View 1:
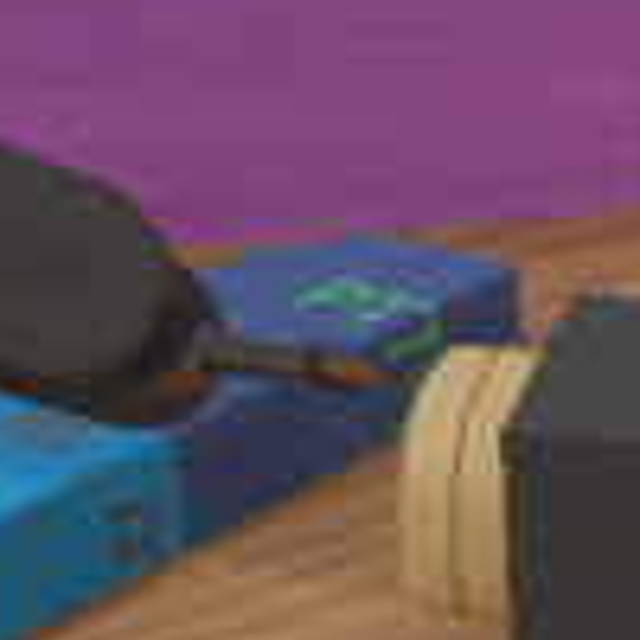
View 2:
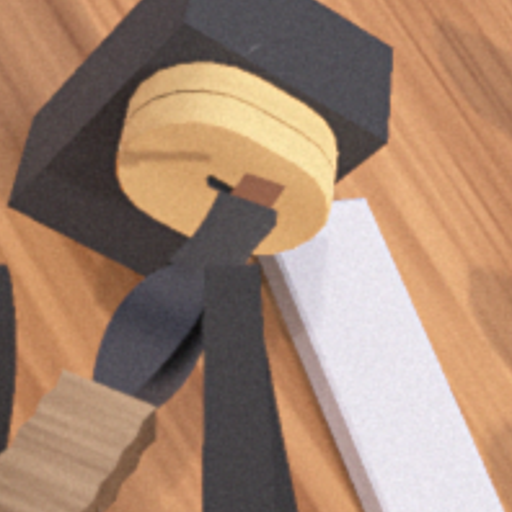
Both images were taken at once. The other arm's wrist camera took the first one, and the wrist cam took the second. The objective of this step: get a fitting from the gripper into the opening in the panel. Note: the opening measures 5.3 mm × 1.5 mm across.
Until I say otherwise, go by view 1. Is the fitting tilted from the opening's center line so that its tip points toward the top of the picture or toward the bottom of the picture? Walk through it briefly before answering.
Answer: Tip at (378, 376)
20 mm back along its center line: (181, 348)
If it were straight, that would be at (139, 363)
The difference has a component of 18.2 px toward the top of the picture
At about 12.33 px/mm, that's 18.2 / 12.33 = 1.5 mm
Its tail end leans asin(1.5 / 20) = 4° that way, so its tip points toward the bottom of the picture
Answer: Down

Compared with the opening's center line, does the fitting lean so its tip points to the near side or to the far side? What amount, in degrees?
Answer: Near side, 20°

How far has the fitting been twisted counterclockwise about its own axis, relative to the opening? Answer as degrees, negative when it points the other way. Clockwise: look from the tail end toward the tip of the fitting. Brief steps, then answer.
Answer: Across its tip, its midline runs from (377, 382) to (379, 370)
Matched to the opening, that would run from (379, 382) to (377, 370)
So it's rolled about 35° counterclockwise
Answer: 35

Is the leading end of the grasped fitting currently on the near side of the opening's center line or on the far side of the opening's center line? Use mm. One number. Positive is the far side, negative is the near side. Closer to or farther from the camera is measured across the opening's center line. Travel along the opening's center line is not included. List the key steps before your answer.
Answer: View 1: tip at (378, 376), opening at (437, 474)
View 2: tip at (265, 182), opening at (225, 189)
Let g be the gap along the axis, d the offset away from view 1's camera, and s the offset downward in view 1
s ≈ -7.6 mm
In view 1 it looks 5.1 mm out along the axis: 0.97 g - 0.24 d = 5.1
In view 2 it looks 4.1 mm across the axis (right is positive): -1.0 d - 0.07 s = 4.1
Solving: g = 4.4 mm, d = -3.6 mm
Answer: -3.6

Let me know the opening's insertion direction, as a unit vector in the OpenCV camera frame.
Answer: [0.99, 0.08, -0.15]

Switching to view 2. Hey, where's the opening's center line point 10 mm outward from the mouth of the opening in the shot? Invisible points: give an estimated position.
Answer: (214, 259)

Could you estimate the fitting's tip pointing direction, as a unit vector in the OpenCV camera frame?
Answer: [0.43, -0.59, 0.68]

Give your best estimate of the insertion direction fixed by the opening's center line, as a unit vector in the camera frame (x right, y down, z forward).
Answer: [0.13, -0.75, 0.65]

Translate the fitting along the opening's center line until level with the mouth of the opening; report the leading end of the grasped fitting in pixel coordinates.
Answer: (270, 152)

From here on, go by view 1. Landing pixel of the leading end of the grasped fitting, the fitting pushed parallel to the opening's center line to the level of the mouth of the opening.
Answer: (431, 379)

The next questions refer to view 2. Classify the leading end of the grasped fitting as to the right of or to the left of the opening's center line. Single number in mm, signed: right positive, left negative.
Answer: 4.2

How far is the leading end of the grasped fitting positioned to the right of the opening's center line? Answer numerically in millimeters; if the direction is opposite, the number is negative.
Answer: 4.2

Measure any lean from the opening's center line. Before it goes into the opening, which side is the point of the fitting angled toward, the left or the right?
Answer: It's angled toward the right.

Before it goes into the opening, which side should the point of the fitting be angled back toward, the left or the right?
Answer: It should be angled back toward the left.
